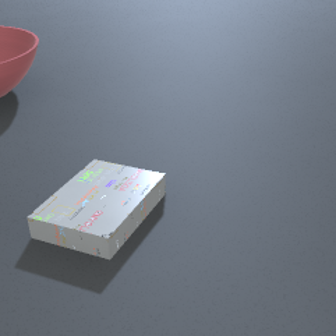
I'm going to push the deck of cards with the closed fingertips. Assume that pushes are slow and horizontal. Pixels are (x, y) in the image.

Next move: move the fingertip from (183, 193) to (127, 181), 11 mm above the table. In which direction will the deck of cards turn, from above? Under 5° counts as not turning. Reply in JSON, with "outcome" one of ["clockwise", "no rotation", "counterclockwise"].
{"outcome": "counterclockwise"}
